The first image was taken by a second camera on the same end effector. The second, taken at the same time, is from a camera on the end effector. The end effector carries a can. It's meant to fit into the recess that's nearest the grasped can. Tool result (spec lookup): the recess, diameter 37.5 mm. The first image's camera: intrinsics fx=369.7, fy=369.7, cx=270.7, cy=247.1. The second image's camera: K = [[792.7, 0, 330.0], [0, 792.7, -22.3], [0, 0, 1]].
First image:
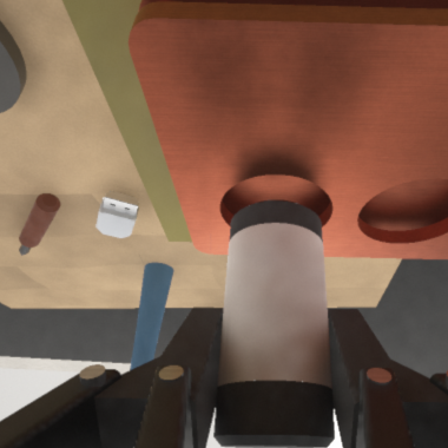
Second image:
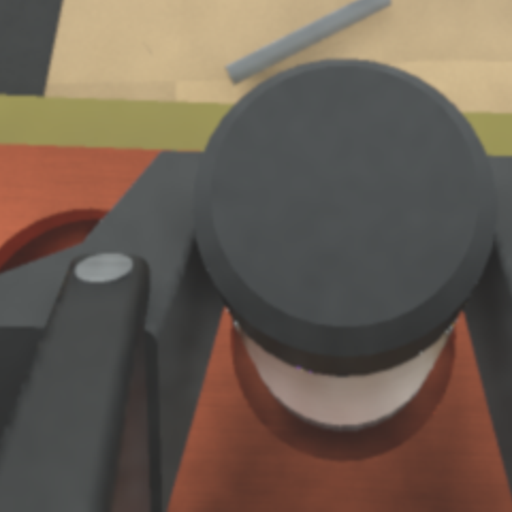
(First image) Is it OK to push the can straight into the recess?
Yes. It's lined up and straight, so slide it straight in.
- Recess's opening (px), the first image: (276, 212)
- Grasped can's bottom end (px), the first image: (276, 223)
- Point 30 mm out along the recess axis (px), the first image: (275, 296)
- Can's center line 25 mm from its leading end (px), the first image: (275, 294)
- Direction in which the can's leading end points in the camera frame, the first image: [0.01, -0.87, 0.49]
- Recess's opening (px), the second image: (343, 330)
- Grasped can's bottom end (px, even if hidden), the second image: (343, 327)
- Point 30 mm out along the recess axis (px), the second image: (344, 283)
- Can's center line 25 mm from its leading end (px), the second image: (343, 288)
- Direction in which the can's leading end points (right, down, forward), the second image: [0.01, 0.57, 0.82]
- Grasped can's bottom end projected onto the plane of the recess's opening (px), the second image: (343, 333)
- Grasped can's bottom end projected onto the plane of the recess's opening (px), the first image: (276, 211)
